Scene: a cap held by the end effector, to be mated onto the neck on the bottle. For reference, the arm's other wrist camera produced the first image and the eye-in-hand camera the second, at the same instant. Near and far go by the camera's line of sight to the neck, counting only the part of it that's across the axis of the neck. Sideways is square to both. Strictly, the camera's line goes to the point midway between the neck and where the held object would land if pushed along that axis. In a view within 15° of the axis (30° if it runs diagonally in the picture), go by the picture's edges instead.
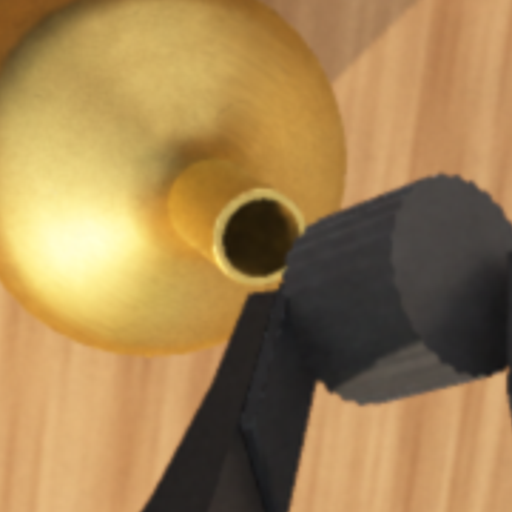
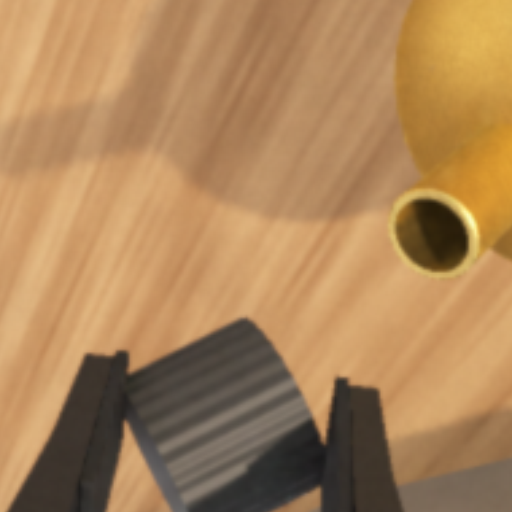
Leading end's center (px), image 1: (355, 309)
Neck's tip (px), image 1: (261, 238)
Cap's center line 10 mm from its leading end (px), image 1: (443, 281)
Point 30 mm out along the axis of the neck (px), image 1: (373, 317)
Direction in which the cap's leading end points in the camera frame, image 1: [-0.69, 0.24, 0.68]
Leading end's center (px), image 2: (284, 400)
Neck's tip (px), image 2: (431, 235)
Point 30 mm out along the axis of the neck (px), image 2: (272, 381)
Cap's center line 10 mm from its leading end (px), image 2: (181, 452)
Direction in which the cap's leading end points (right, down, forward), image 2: [0.88, -0.44, 0.16]
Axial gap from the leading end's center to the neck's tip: 30 mm
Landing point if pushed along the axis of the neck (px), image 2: (441, 250)
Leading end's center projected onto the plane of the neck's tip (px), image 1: (245, 230)
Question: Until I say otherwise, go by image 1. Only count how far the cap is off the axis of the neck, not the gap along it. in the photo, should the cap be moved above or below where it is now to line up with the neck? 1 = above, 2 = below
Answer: 2
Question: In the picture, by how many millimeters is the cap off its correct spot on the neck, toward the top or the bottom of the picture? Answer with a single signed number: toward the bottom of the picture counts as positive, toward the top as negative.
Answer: -1 mm
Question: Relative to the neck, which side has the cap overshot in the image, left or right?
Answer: Left
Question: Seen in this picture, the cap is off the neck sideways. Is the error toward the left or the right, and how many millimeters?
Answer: Toward the left, 2 mm
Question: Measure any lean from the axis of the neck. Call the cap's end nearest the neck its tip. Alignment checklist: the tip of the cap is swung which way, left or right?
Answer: left
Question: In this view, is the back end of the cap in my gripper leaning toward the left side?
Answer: No
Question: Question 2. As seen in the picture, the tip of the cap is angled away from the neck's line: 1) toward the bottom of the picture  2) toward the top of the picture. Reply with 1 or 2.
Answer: 1
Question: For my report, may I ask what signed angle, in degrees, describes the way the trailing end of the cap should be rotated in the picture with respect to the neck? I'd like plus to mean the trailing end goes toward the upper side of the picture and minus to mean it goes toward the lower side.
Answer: -23.7°
